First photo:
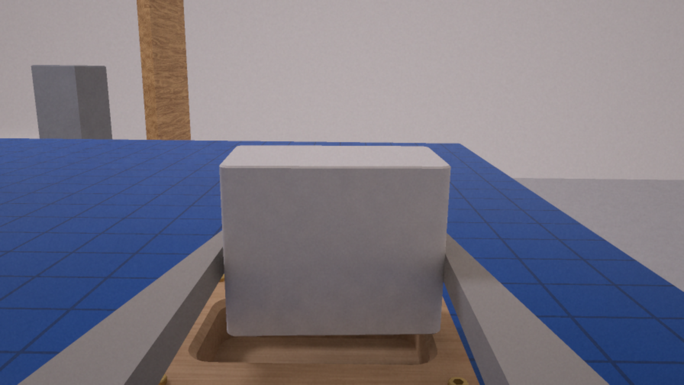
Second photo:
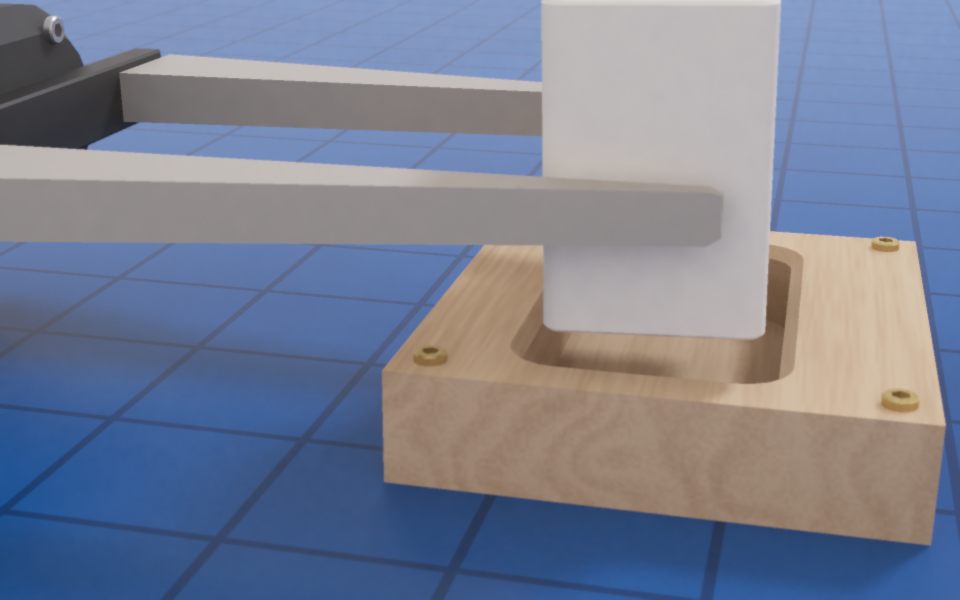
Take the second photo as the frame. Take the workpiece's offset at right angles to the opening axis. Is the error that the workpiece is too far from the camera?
No
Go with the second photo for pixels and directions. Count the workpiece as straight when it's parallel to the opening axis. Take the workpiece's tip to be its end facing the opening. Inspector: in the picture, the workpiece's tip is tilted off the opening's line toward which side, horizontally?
Right
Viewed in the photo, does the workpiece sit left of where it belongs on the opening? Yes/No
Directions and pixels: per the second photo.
Yes
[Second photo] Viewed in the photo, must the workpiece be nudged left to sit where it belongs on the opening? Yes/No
No
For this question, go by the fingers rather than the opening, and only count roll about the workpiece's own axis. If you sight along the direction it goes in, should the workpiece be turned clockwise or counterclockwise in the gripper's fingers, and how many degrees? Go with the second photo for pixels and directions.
Clockwise, 4 degrees
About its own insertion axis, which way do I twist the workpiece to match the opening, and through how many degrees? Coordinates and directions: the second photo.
Clockwise, through 3 degrees.
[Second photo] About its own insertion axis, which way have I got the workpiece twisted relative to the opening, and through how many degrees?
Counterclockwise, through 3 degrees.
